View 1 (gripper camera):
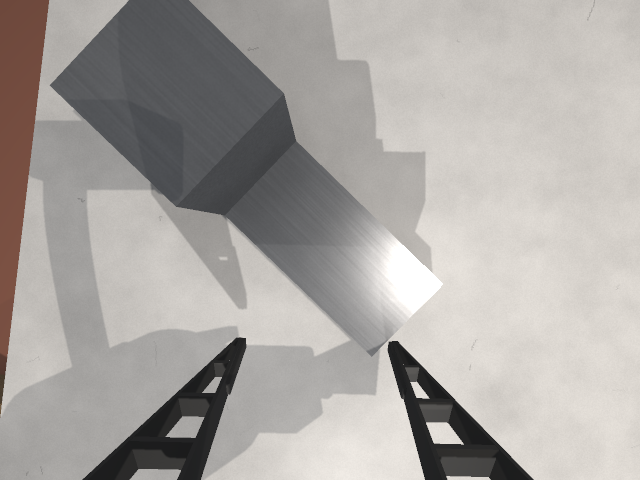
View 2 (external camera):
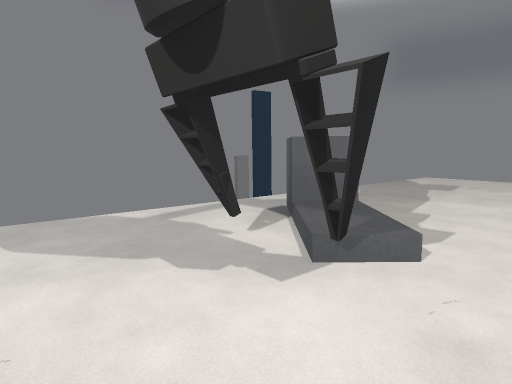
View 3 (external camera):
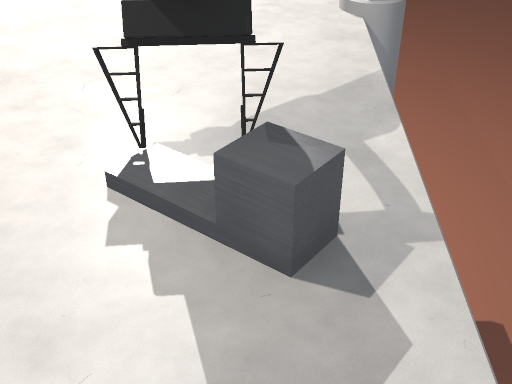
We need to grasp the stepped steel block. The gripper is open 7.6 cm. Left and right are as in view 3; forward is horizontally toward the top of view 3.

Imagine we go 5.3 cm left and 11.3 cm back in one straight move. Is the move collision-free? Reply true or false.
false
